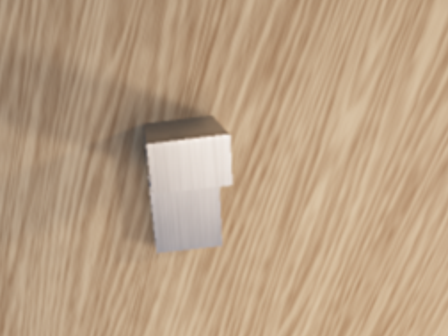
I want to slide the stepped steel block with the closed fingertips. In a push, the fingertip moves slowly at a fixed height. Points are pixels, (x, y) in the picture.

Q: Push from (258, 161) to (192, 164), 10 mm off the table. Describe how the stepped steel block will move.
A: It slides along with almost no turn.
